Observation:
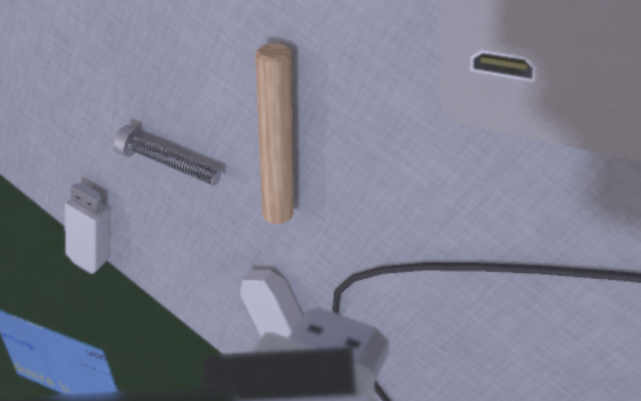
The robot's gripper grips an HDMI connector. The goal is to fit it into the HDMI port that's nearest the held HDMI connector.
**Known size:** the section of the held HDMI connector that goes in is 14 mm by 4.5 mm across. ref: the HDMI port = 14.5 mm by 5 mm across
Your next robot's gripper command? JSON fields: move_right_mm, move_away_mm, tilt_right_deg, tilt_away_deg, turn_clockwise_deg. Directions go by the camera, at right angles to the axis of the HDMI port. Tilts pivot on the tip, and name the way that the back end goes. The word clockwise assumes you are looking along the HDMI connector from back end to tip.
{"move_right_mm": 0.0, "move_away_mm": 0.0, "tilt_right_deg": 0, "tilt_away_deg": 0, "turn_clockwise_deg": 0}
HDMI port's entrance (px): [502, 65]
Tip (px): [347, 326]
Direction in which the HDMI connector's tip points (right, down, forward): [0.47, -0.45, 0.76]
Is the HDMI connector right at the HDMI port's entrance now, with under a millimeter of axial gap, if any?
No
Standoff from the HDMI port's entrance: 88.5 mm
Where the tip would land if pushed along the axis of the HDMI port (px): [502, 65]
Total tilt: 0 degrees
